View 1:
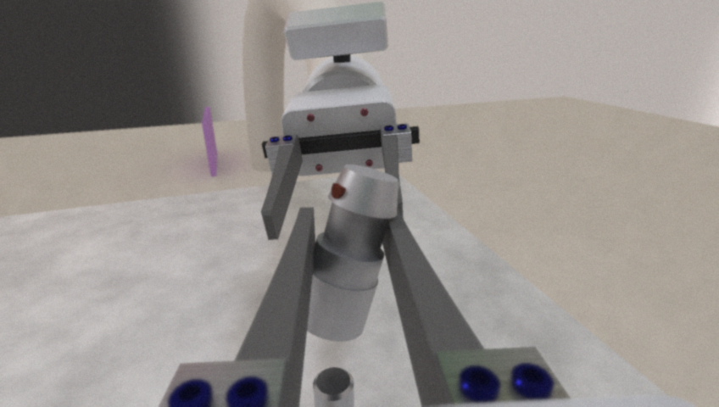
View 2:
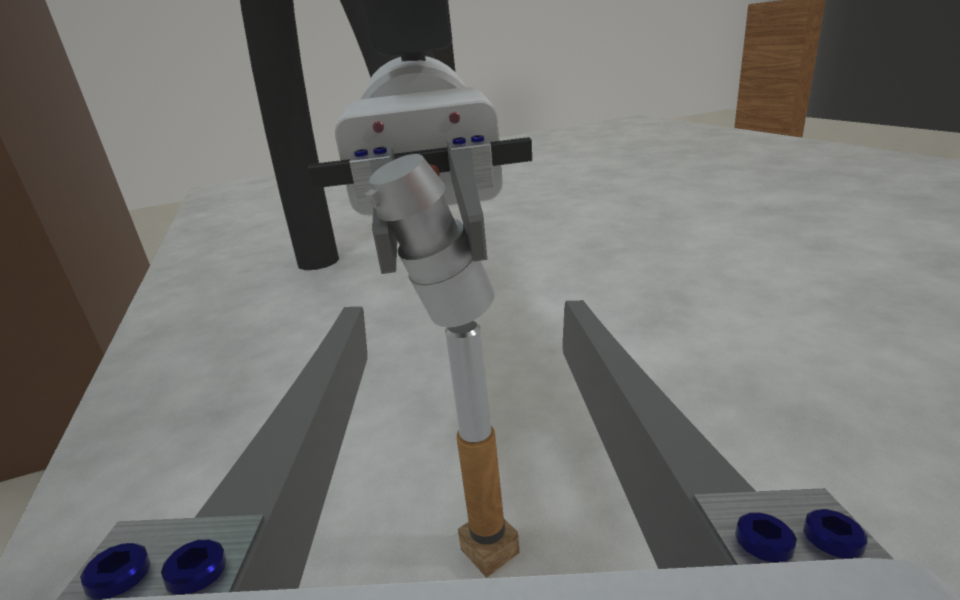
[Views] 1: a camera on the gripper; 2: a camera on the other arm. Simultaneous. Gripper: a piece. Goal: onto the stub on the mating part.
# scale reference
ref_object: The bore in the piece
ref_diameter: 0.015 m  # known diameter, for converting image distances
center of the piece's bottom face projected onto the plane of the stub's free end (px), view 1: (331, 353)
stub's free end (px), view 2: (462, 326)

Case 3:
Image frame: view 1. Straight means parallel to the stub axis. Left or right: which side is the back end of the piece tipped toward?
Right
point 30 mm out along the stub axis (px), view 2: (453, 253)
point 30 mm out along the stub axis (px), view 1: (329, 308)
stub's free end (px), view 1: (333, 380)
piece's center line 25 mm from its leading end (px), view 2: (434, 246)
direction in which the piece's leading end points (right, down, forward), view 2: [0.35, 0.75, 0.56]

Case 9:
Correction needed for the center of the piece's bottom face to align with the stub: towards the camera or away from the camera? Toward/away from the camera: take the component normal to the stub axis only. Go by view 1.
towards

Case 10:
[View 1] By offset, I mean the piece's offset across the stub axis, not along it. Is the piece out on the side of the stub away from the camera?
Yes
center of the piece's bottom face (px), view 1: (329, 319)

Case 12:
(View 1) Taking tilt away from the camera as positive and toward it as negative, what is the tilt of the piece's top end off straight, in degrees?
+8°

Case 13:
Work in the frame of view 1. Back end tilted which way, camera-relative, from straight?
Away from the camera.
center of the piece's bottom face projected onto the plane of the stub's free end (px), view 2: (466, 341)
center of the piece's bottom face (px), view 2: (462, 304)
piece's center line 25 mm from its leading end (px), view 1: (348, 254)

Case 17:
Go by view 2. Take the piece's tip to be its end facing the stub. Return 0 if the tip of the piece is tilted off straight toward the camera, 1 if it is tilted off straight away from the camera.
1

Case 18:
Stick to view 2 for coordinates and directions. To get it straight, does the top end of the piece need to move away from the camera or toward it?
Away
